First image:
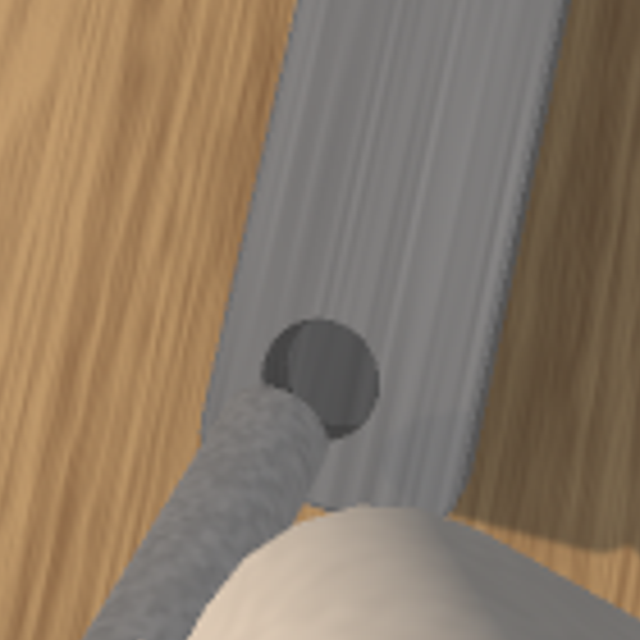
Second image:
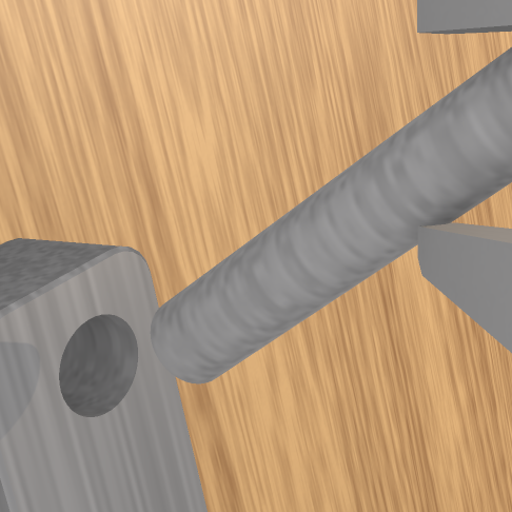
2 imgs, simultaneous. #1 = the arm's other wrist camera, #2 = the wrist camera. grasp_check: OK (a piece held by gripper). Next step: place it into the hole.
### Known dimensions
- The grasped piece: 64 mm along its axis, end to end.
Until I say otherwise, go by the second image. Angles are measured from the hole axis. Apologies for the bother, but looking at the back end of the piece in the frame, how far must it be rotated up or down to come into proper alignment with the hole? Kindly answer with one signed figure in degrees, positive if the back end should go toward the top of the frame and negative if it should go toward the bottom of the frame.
-28°
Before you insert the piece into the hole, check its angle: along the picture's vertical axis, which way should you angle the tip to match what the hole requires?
Up
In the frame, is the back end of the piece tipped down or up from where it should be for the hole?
up
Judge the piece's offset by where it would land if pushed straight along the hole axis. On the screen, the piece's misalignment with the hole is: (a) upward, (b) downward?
(a) upward
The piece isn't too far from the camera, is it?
No, it isn't.
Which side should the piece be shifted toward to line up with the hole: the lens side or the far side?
the far side
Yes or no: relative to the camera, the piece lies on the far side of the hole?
No
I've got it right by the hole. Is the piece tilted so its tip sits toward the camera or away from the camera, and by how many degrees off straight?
Tip away from the camera, 16°
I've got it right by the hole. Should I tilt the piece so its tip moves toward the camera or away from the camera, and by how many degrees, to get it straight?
Tip toward the camera, 16°
